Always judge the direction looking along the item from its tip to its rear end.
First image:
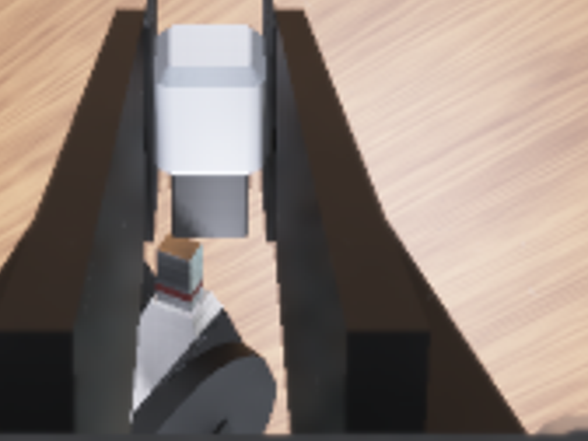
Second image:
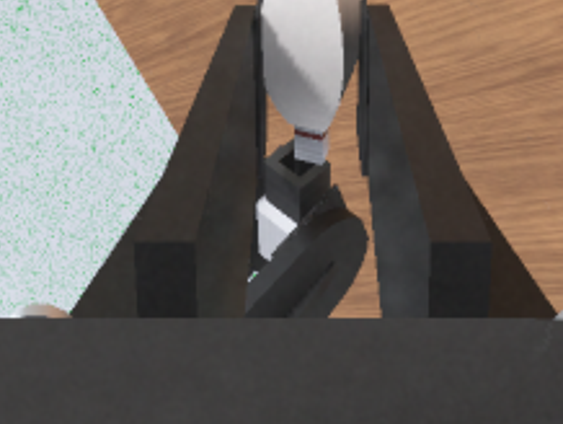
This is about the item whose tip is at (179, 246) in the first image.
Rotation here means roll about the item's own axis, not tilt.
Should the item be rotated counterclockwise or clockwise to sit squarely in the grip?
clockwise

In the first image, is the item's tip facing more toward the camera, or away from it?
toward
